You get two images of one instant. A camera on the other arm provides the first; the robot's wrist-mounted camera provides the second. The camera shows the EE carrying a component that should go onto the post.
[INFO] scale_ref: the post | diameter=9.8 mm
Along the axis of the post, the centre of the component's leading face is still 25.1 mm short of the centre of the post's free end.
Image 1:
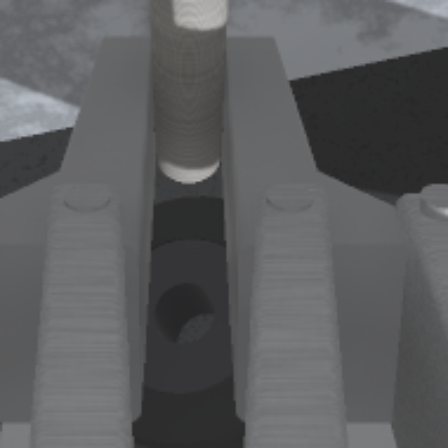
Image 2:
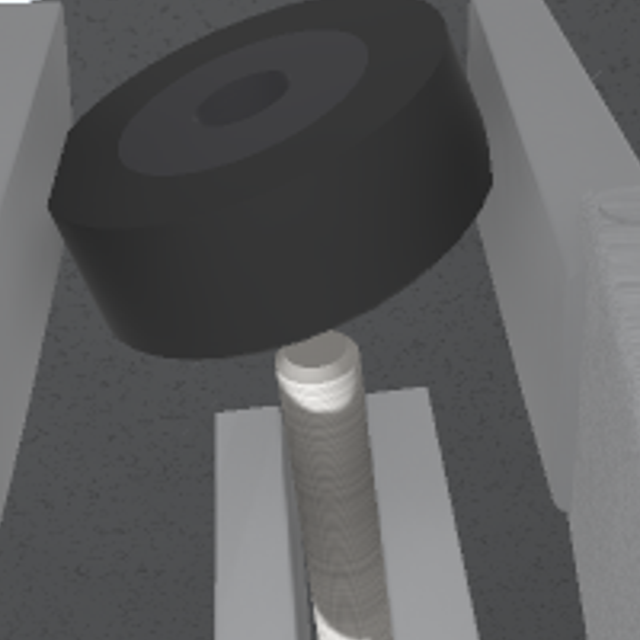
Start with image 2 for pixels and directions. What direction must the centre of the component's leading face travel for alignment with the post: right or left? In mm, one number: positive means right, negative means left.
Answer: 0.0

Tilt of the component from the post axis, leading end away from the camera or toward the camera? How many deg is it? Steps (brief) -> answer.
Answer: If it were straight, the component would be seen about 58° from end-on
It's seen about 62° from end-on
Its back end leans 62 - 58 = 4° away from the camera, so its leading end points toward the camera
So: toward, 4°

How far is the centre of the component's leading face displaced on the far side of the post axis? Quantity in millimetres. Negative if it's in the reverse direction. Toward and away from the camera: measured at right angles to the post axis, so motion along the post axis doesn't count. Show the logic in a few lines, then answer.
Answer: Image 2: leading end at (298, 225), post at (315, 347)
Image 1: leading end at (184, 313), post at (188, 158)
Let g be the gap along the axis, d the offset away from image 2's camera, and s the offset to the right in image 2
s ≈ 0.0 mm
In image 2 it looks 11.9 mm out along the axis: 0.81 g + 0.59 d = 11.9
In image 1 it looks 24.8 mm out along the axis: 0.5 g - 0.86 d - 0.04 s = 24.8
Solving: g = 25.1 mm, d = -14.3 mm
So: -14.3

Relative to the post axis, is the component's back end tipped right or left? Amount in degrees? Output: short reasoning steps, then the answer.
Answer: Leading end at (298, 225)
10 mm back along its center line: (261, 140)
If it were straight, that would be at (285, 136)
The difference has a component of 24.7 px left
At about 10.28 px/mm, that's 24.7 / 10.28 = 2.4 mm
Its back end leans asin(2.4 / 10) = 14° that way, so its leading end points right
So: left, 14°
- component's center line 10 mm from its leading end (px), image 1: (198, 333)
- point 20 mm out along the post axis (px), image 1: (188, 219)
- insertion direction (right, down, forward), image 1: [0.00, -0.62, -0.78]
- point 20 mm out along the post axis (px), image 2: (293, 197)
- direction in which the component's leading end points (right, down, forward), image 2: [0.36, 0.88, 0.30]
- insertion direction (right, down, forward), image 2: [0.12, 0.93, 0.35]
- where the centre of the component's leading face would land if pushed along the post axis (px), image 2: (327, 428)
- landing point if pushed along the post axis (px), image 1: (183, 243)

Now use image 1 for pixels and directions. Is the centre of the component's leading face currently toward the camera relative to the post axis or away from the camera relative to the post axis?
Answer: toward

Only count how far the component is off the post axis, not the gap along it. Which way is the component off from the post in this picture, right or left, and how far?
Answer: Left, 0.8 mm

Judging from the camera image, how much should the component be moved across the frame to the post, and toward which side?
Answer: 0.8 mm toward the right
